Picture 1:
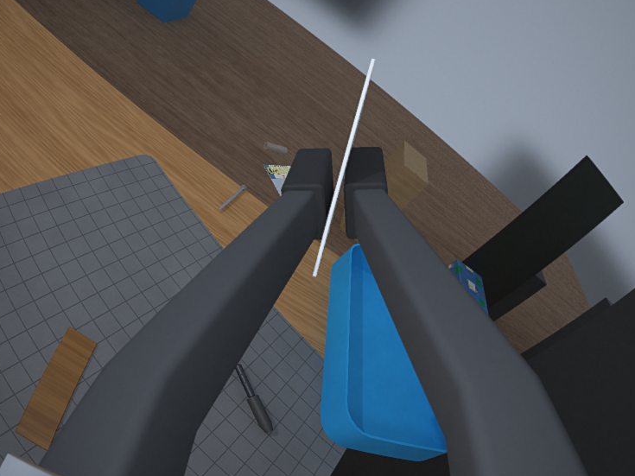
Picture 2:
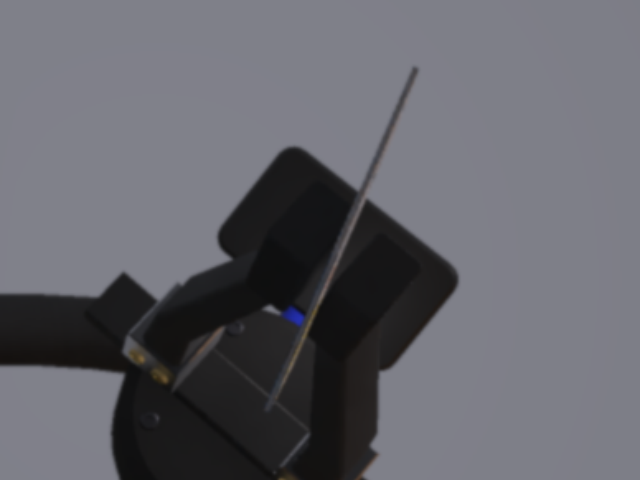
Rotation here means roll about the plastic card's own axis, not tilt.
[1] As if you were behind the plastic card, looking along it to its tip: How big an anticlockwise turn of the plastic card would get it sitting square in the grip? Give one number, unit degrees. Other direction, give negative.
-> 17
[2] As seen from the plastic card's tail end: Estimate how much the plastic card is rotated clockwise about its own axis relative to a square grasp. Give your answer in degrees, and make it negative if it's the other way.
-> 17
